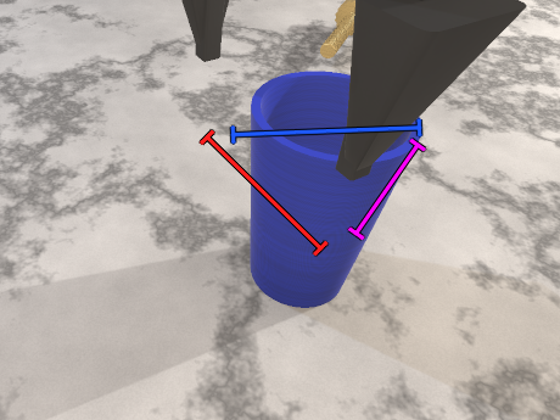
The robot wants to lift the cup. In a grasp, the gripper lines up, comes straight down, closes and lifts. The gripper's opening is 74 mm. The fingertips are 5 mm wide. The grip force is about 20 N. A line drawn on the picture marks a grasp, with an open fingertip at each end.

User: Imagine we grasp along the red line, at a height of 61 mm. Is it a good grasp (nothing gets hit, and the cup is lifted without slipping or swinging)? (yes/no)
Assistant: no
